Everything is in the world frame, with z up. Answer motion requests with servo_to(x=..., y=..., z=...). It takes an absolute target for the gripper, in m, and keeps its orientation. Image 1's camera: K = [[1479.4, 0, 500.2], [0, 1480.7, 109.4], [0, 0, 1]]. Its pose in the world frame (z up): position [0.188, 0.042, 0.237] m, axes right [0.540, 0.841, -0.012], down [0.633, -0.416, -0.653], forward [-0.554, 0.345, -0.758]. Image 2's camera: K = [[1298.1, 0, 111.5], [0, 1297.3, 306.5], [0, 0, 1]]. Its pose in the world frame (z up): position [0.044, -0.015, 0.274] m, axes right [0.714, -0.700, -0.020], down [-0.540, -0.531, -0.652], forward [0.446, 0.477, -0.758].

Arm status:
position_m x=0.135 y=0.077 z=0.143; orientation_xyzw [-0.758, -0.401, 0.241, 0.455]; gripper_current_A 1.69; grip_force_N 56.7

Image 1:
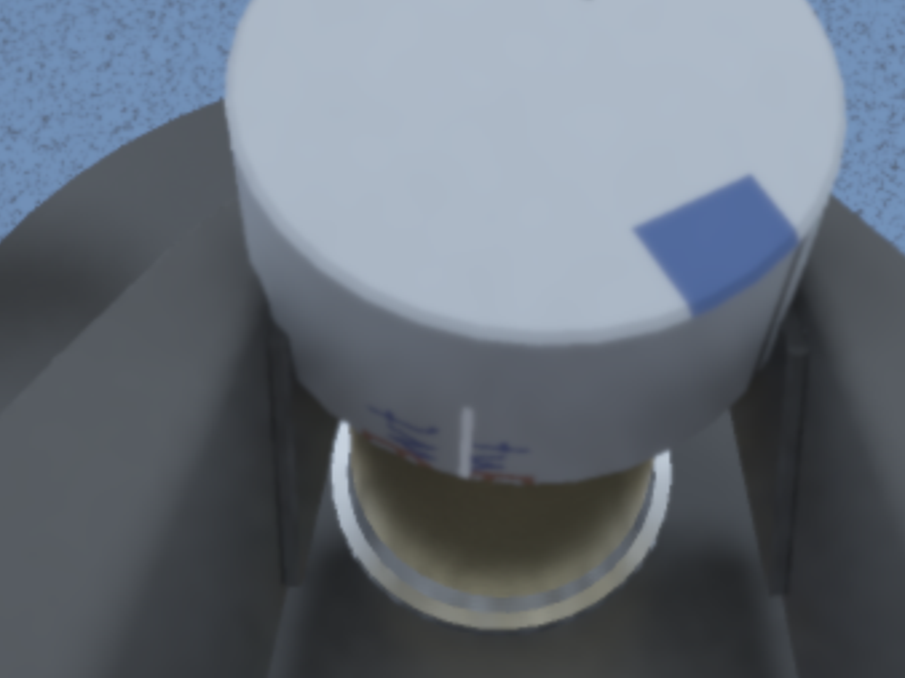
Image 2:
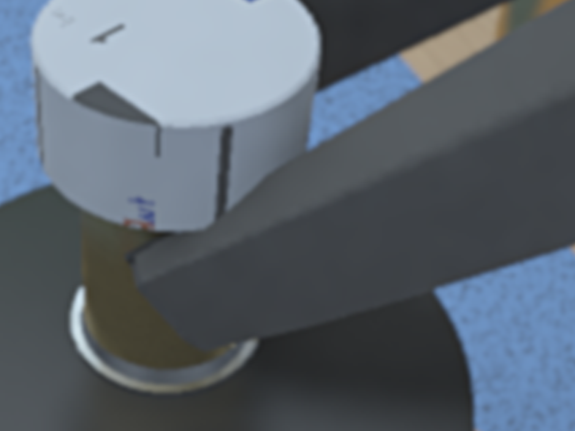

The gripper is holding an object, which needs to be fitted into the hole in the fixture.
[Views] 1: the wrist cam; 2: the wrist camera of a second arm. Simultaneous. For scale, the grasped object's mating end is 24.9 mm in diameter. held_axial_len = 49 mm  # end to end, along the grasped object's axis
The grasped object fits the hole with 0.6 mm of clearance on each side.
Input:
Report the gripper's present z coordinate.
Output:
0.143
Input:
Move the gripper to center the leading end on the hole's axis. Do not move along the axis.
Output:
servo_to(x=0.135, y=0.077, z=0.143)
